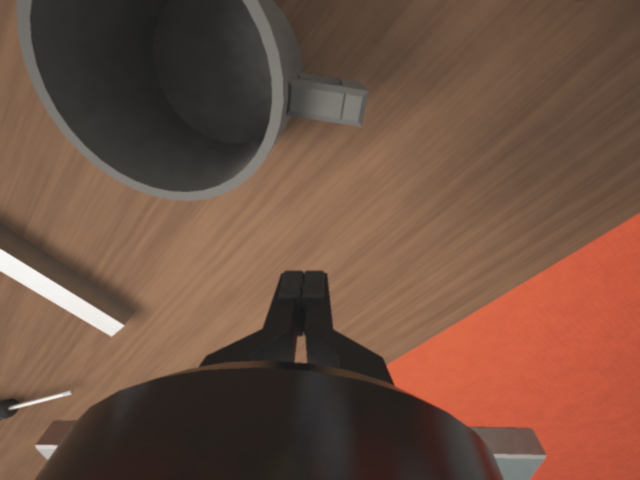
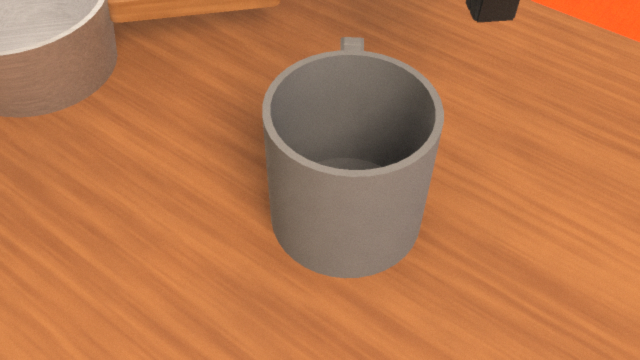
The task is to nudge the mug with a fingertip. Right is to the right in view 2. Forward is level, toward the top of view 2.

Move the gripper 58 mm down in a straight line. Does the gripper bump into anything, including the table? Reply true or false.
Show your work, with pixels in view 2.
Path of the gripper's tip: (489, 10) to (466, 101)
Height above the table: 90 mm to 32 mm
Nothing is in the way.
Answer: false
